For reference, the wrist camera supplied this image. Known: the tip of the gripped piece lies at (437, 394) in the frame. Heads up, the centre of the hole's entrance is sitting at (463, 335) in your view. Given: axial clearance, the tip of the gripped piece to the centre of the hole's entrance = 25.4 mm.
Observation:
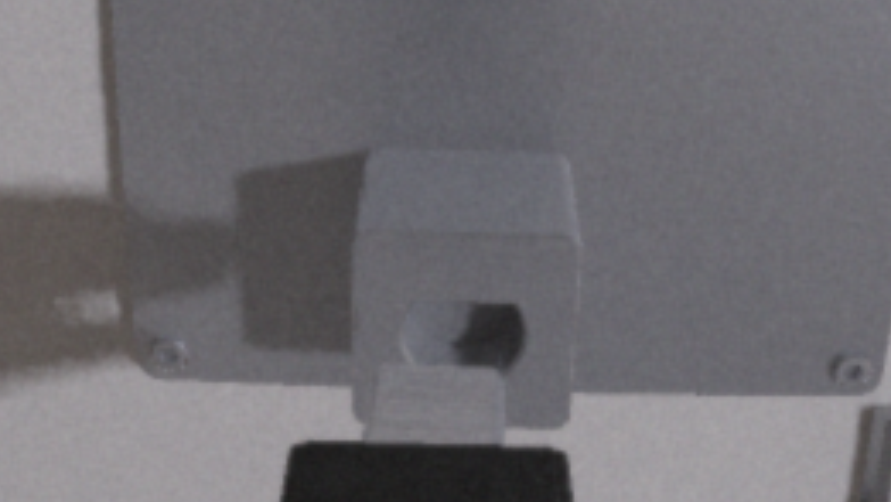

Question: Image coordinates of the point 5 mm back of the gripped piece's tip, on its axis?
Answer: (435, 420)
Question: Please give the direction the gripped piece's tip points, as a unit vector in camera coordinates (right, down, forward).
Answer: [0.05, -0.44, 0.89]
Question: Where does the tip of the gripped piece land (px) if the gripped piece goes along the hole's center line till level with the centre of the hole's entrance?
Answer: (442, 289)
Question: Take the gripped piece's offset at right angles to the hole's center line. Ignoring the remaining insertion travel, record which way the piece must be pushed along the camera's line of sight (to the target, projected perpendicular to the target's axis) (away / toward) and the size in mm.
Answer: Away, 6.7 mm
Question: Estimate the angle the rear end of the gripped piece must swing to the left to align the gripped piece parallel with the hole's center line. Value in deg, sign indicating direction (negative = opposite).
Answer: -2
